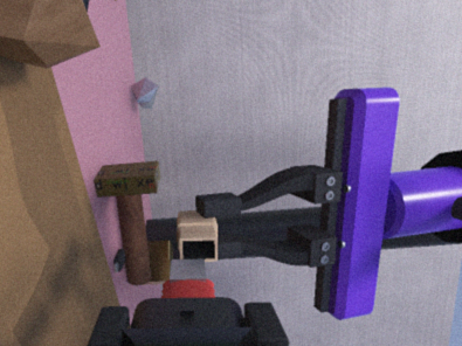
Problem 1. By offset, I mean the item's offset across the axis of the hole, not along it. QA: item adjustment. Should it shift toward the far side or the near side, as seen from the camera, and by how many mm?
Near side, 7 mm
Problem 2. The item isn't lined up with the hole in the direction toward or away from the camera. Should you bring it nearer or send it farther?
Nearer
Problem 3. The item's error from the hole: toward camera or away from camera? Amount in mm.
Away from camera, 7 mm.
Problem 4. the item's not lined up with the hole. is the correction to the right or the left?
to the right
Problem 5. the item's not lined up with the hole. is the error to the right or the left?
to the left
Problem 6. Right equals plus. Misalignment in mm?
-5 mm
